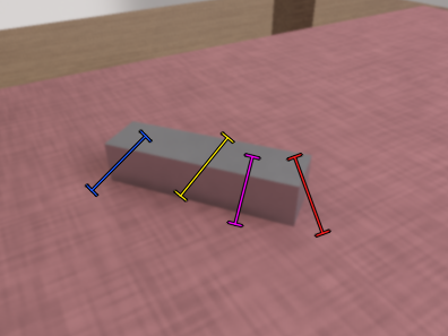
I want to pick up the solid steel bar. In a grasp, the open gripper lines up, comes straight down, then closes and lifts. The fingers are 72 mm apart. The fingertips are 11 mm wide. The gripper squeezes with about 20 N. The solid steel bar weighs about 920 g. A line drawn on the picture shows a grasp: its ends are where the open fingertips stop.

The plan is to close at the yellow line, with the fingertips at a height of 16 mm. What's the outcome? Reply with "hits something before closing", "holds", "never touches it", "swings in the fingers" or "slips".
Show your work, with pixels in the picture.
Open fingertips: [180, 195] and [227, 137]
Way in: clear.
The fingers overlap it by 12 mm from their tips.
Width at the pads: 33 mm
Once gripped, the pads press on it head-on.
Weight: about 920 g
Center of mass: [205, 168], 1 mm horizontally from the middle of where it's gripped
The pads can hold that.
Answer: holds
